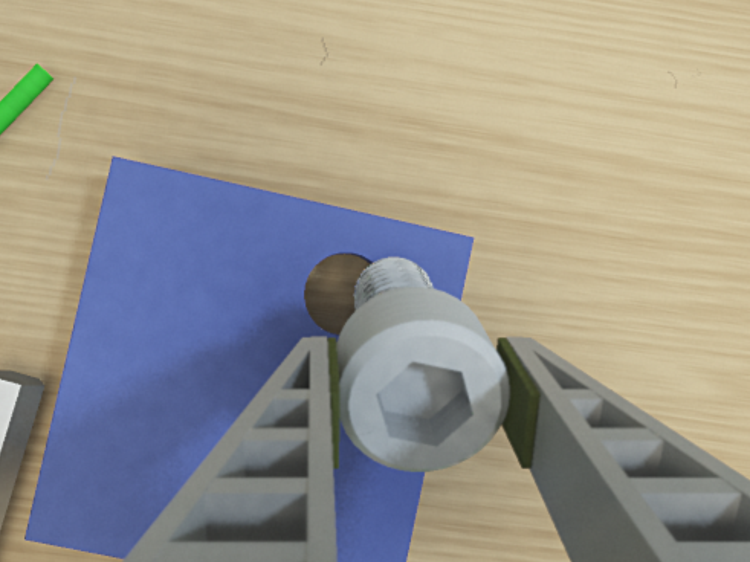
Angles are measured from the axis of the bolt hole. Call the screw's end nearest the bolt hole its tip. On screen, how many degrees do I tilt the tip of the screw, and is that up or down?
21°, down

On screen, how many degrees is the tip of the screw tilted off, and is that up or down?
21°, up

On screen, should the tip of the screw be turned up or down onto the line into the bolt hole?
down

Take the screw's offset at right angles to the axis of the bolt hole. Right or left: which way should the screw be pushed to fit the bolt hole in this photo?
It should be pushed to the left.

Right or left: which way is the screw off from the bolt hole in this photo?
It's off to the right.

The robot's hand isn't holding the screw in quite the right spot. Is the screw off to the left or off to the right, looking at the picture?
It's off to the right.

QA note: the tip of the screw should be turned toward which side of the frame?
Left

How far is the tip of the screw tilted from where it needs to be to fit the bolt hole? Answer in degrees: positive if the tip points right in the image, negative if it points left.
+3°

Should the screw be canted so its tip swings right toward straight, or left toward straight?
Left
